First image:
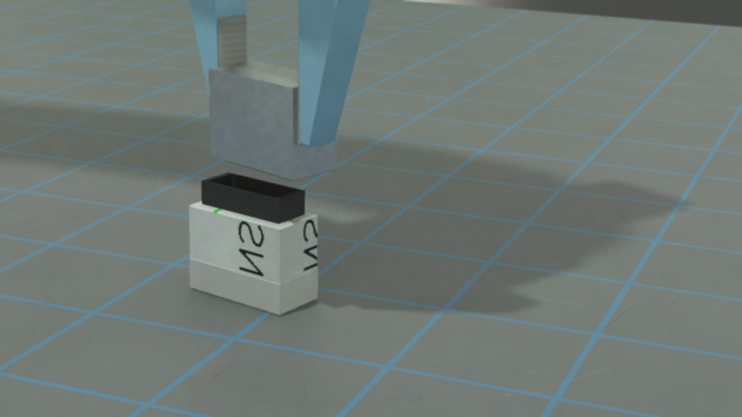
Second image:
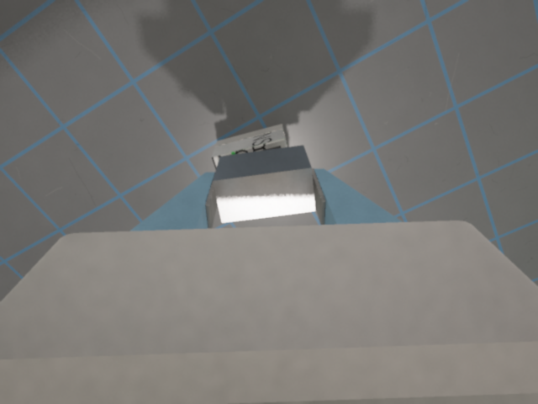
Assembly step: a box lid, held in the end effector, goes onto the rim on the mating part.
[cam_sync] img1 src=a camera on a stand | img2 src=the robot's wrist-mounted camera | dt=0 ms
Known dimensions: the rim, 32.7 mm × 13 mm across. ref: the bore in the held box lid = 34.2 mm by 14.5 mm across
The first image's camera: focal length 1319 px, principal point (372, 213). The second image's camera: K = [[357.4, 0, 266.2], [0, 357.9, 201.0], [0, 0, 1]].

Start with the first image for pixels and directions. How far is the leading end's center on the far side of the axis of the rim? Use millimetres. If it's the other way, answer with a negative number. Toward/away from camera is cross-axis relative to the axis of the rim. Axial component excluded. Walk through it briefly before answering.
The first image: leading end at (272, 163), rim at (252, 185)
The second image: leading end at (264, 169), rim at (252, 170)
Let g be the gap along the axis, d the offset away from the first image's camera, and s the offset to the right in the first image
s ≈ 6.4 mm
In the first image it looks 7.0 mm out along the axis: 0.96 g + 0.28 d = 7.0
In the second image it looks 5.5 mm across the axis (right is positive): -0.86 d + 0.51 s = 5.5
Solving: g = 8.0 mm, d = -2.6 mm
So: -2.6

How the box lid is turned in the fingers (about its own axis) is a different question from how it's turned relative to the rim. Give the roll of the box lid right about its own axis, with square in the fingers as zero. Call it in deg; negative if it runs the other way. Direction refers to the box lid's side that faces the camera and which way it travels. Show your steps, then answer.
Across its leading end, its midline runs from (250, 168) to (294, 157)
Square in the fingers, that would run from (248, 168) to (296, 158)
So it's rolled about 6° right
So: 6

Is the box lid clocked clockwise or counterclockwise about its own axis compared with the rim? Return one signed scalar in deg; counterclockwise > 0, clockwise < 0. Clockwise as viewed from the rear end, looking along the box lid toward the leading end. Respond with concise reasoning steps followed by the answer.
Across its leading end, its midline runs from (250, 168) to (294, 157)
Matched to the rim, that would run from (252, 169) to (291, 157)
So it's rolled about 7° clockwise
So: -7

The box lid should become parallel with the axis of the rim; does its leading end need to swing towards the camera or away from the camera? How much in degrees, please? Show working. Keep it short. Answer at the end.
If it were straight, the box lid would be seen about 75° from end-on
It's seen about 74° from end-on
Its rear end leans 75 - 74 = 1° towards the camera, so its leading end points away from the camera
So: towards, 1°

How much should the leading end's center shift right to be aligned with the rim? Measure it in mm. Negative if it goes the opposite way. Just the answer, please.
-6.4
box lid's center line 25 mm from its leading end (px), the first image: (272, 85)
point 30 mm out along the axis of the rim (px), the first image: (252, 93)
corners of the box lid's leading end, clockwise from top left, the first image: (210, 156), (254, 146), (336, 169), (292, 181)
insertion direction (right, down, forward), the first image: [-0.02, 0.95, 0.30]
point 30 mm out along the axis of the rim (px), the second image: (251, 197)
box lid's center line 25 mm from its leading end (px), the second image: (265, 192)
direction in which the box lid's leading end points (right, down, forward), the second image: [-0.02, -0.45, 0.89]
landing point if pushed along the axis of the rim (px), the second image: (264, 163)
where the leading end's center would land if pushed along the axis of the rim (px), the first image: (272, 187)
